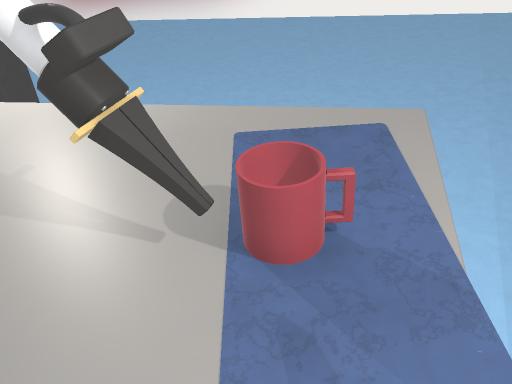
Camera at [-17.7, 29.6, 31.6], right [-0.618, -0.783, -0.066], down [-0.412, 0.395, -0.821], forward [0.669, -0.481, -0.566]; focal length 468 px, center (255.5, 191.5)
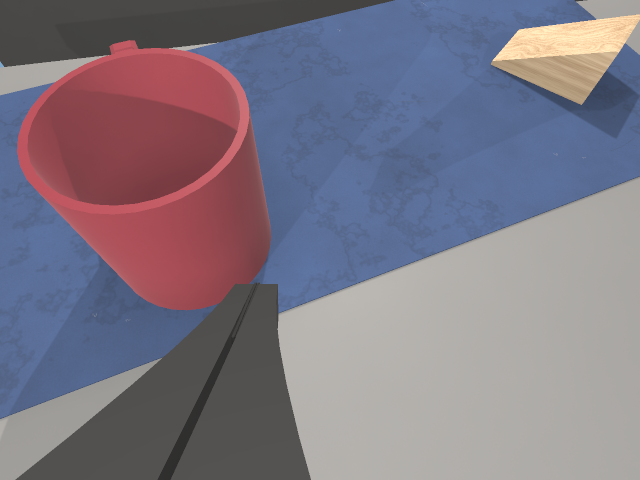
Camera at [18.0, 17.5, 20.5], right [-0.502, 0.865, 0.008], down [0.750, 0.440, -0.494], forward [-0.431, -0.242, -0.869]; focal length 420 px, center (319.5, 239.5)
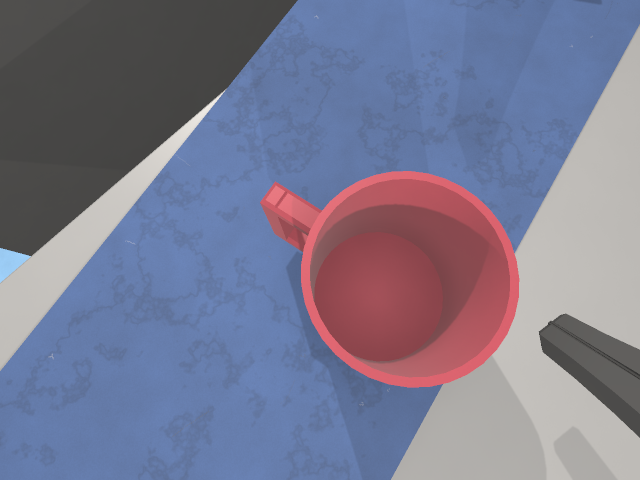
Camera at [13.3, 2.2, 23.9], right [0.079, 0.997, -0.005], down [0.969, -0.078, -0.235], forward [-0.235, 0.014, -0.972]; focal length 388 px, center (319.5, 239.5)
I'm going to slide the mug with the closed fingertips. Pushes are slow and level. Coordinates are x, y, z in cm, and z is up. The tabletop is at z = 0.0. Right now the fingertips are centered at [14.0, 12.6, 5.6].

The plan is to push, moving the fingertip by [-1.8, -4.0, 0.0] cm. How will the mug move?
It slides along with almost no turn.

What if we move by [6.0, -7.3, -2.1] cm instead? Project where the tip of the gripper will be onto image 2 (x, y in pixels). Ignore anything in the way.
[27, 354]

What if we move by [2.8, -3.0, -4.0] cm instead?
[179, 350]

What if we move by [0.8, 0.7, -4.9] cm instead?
[273, 359]
